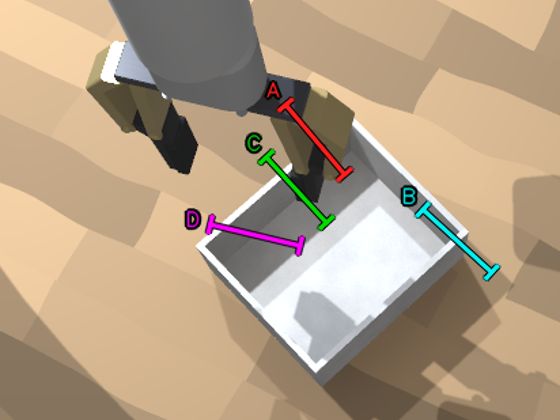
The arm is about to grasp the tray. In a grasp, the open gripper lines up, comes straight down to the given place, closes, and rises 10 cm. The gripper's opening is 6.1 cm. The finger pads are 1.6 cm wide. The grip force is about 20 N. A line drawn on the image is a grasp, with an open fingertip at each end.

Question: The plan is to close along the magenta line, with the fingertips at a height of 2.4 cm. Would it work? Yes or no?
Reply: Yes
